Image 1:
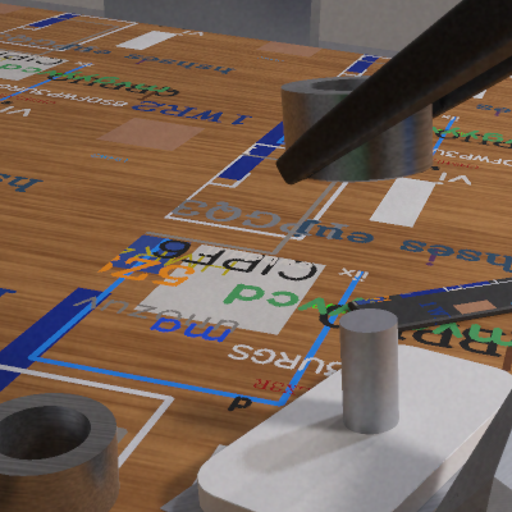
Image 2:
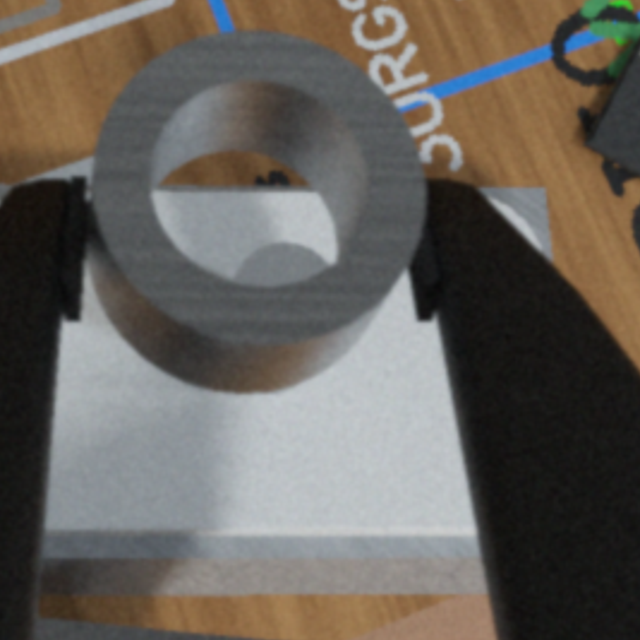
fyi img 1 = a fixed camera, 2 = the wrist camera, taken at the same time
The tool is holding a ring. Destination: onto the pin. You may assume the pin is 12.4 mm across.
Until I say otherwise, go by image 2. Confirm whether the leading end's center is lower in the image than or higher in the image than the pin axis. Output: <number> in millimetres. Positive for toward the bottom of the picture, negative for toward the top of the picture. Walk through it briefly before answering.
Leading end at (237,243), pin at (286,295)
Gap along the axis ≈ 36.4 mm
Pushed straight on, it lands at (212,338)
Its miss has a component of 43.5 px toward the bottom of the picture
Scale that way ≈ 8.82 px/mm
Offset = 43.5 / 8.82 = 4.9 mm
=> 4.9

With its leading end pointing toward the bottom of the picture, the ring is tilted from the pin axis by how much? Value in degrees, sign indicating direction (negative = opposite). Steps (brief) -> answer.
Leading end at (237,243)
10 mm back along its center line: (251,203)
If it were straight, that would be at (246,209)
The difference has a component of 5.6 px toward the top of the picture
At about 11.25 px/mm, that's 5.6 / 11.25 = 0.5 mm
Its back end leans asin(0.5 / 10) = 3° that way, so its leading end points toward the bottom of the picture
=> 3

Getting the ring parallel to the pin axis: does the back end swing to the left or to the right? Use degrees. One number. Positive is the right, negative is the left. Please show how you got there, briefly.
Leading end at (237,243)
10 mm back along its center line: (251,203)
If it were straight, that would be at (246,209)
The difference has a component of 5.0 px to the right
At about 11.67 px/mm, that's 5.0 / 11.67 = 0.4 mm
Its back end leans asin(0.4 / 10) = 2° that way, so its leading end points to the left
=> -2

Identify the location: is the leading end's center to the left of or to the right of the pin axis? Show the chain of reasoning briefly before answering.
Leading end at (237,243), pin at (286,295)
Gap along the axis ≈ 36.4 mm
Pushed straight on, it lands at (212,338)
Its miss has a component of 74.5 px to the left
Scale that way ≈ 8.89 px/mm
Offset = 74.5 / 8.89 = 8.4 mm
=> Left
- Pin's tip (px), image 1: (368,320)
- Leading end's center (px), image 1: (360,166)
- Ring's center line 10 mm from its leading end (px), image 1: (357,113)
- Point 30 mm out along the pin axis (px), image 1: (364,184)
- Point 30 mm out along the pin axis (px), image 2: (318,213)
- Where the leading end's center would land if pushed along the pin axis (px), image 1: (365,339)
